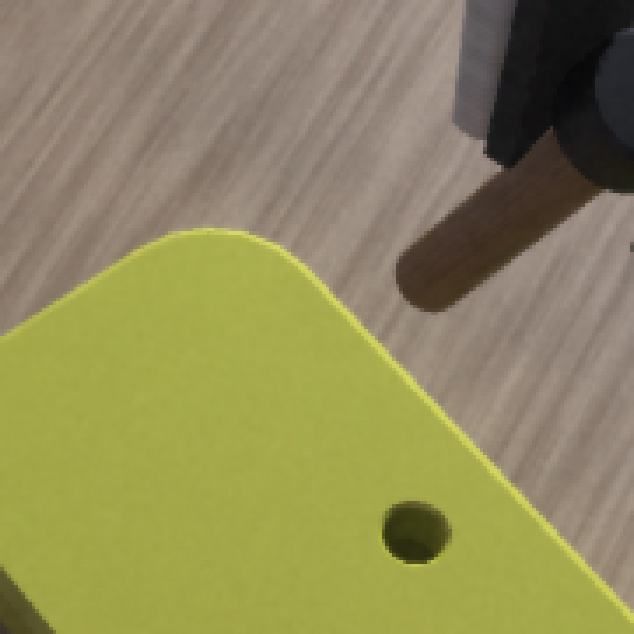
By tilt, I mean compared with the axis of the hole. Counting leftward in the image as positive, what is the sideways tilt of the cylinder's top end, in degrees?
-19.3°

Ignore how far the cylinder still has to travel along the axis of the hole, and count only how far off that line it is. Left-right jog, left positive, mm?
-3.6 mm

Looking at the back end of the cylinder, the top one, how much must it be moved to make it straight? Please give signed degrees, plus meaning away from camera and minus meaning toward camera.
+7.8°

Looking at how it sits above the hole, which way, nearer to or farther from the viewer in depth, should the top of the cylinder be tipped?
Away from the viewer

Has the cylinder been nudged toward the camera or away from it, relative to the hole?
Toward it
